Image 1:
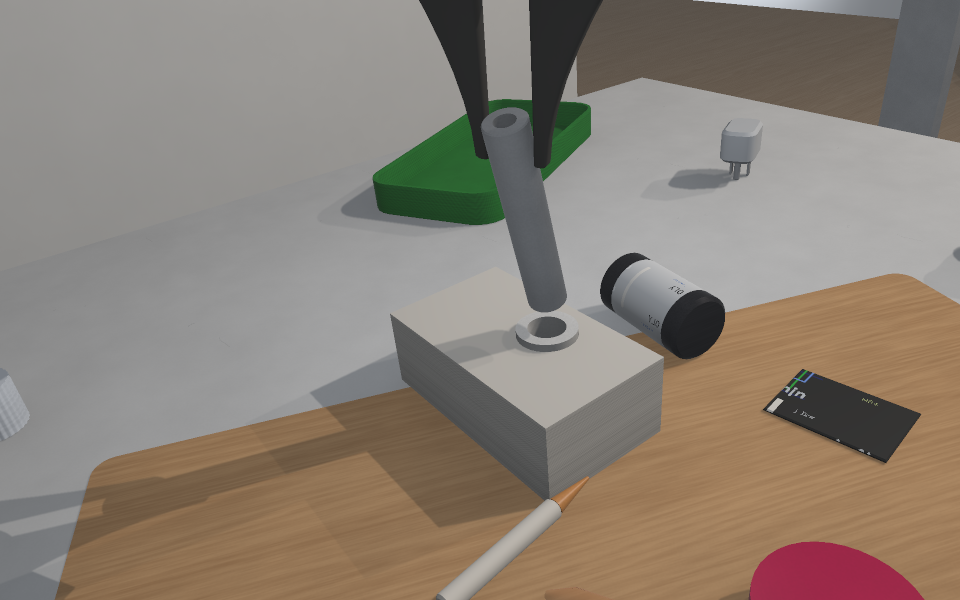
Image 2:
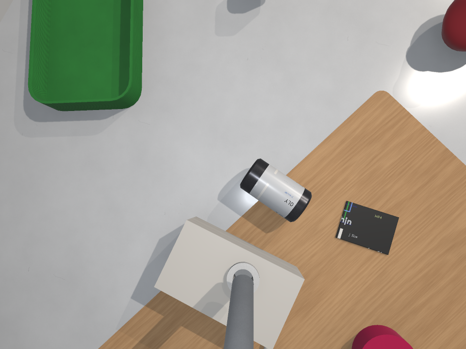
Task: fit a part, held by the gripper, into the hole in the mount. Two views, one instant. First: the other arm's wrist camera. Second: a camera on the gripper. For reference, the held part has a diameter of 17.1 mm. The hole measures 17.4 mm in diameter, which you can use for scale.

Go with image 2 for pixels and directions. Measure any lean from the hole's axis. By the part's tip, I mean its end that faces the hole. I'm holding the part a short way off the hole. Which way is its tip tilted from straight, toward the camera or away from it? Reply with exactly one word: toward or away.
toward

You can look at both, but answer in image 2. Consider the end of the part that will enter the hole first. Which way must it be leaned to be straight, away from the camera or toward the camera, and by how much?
Away from the camera, 17°

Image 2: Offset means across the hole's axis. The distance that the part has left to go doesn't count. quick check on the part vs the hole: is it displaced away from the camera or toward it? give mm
toward the camera, 1.1 mm

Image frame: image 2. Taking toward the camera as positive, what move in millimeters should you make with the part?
-1.1 mm

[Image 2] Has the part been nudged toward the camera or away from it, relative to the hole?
Toward it
